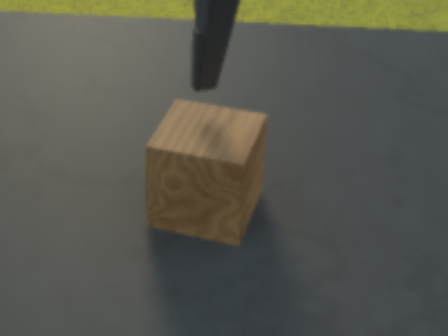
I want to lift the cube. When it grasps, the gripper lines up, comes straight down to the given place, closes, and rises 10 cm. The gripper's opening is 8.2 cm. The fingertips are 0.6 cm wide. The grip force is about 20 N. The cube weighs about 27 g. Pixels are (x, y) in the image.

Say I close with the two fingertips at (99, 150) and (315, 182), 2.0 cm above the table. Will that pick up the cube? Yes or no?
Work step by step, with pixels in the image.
Way in: clear.
The fingers overlap it by 1.5 cm from their tips.
Width at the pads: 3.5 cm
Once gripped, the pads press on it head-on.
Weight: about 27 g
Center of mass: (206, 170), 0.1 cm horizontally from the middle of where it's gripped
The pads can hold that.
Answer: Yes
